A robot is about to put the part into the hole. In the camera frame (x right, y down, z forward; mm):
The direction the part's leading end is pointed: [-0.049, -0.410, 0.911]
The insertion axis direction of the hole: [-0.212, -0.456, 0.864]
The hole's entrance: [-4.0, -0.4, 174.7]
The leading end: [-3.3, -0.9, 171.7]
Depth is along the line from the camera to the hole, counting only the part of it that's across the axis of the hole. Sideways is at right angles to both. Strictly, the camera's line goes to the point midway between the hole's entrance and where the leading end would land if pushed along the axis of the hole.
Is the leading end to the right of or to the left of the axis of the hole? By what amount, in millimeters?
1 mm right
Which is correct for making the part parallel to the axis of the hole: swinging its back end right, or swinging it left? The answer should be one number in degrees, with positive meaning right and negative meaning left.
8
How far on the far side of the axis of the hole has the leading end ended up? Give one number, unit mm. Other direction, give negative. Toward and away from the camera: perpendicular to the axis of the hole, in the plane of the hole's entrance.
-2
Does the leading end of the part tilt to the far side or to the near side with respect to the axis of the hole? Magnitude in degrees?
7° to the far side
